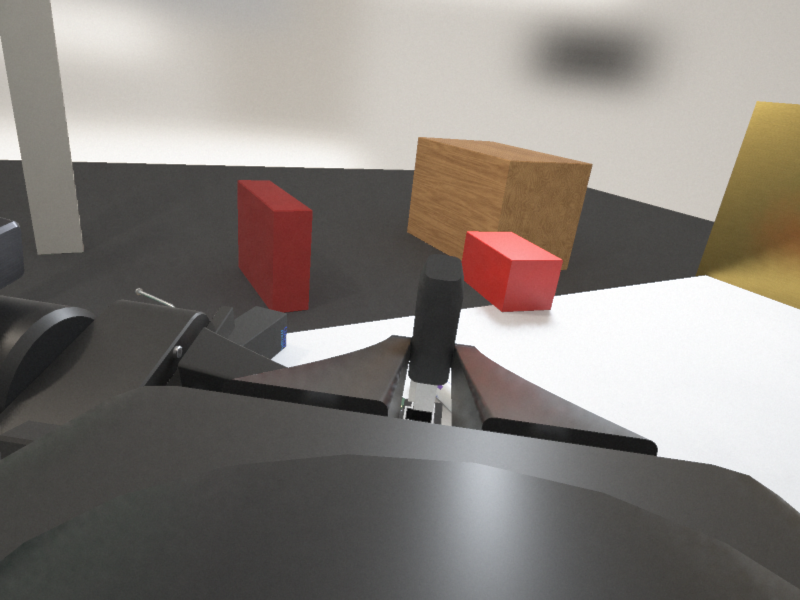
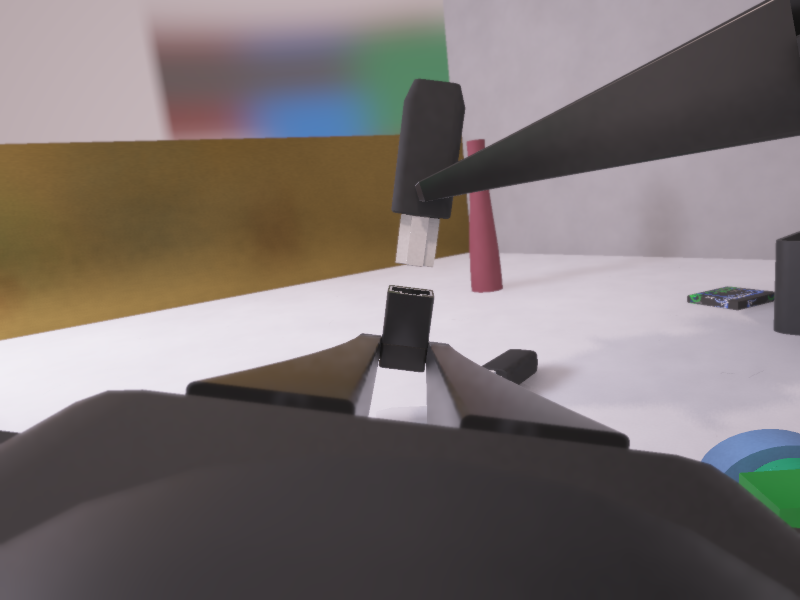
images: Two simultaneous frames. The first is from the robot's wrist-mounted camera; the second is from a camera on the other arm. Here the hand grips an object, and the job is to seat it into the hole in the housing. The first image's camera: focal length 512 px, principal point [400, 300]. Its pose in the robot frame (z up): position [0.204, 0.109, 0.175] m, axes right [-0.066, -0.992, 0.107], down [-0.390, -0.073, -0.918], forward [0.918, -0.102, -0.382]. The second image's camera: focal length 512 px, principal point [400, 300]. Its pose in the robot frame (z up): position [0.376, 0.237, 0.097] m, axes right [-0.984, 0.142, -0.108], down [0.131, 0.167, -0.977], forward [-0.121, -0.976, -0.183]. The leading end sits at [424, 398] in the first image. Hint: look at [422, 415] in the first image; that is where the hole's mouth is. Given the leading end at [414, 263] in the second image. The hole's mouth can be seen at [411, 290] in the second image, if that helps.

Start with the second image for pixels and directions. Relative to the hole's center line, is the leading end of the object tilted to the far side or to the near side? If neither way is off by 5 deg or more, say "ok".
ok
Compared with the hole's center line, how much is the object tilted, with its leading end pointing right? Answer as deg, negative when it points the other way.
0.0
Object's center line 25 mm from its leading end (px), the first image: [432, 342]
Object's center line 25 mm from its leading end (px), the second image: [424, 182]
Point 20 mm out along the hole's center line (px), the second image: [419, 227]
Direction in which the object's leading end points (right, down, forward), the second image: [-0.12, 0.97, 0.19]
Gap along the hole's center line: 9 mm
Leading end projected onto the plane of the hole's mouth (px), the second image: [411, 290]
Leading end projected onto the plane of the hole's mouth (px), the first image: [422, 415]
